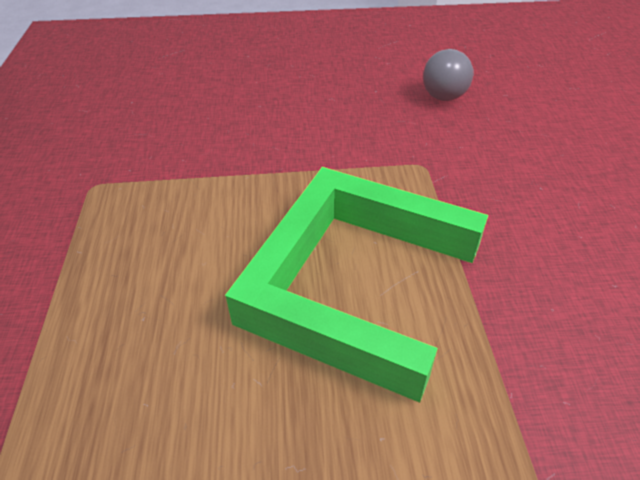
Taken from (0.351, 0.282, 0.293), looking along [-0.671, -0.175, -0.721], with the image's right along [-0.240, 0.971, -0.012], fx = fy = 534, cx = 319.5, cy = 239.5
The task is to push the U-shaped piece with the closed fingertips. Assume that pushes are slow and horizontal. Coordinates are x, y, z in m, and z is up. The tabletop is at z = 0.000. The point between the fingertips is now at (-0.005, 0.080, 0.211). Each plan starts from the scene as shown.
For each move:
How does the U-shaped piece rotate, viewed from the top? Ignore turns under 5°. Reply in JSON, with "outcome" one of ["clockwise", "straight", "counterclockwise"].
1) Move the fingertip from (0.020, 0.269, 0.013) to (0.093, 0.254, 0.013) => {"outcome": "clockwise"}
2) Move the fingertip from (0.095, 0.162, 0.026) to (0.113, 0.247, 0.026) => {"outcome": "straight"}
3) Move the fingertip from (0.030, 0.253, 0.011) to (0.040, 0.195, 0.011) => {"outcome": "counterclockwise"}
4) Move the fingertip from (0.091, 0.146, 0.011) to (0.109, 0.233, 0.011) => {"outcome": "straight"}
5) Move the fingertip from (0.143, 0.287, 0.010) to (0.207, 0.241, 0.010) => {"outcome": "clockwise"}
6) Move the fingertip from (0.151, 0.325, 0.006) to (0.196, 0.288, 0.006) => {"outcome": "clockwise"}
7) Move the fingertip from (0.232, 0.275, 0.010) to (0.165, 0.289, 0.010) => {"outcome": "counterclockwise"}
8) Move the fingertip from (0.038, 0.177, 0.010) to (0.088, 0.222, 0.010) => {"outcome": "clockwise"}
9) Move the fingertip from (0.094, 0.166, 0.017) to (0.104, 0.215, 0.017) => {"outcome": "straight"}
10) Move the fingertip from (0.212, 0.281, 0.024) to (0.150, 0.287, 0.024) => {"outcome": "counterclockwise"}
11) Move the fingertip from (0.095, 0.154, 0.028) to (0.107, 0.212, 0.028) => {"outcome": "straight"}
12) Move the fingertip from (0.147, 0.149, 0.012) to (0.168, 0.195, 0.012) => {"outcome": "counterclockwise"}
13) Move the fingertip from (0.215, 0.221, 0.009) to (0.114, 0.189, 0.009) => {"outcome": "clockwise"}
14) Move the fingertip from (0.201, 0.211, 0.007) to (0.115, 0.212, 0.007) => {"outcome": "clockwise"}
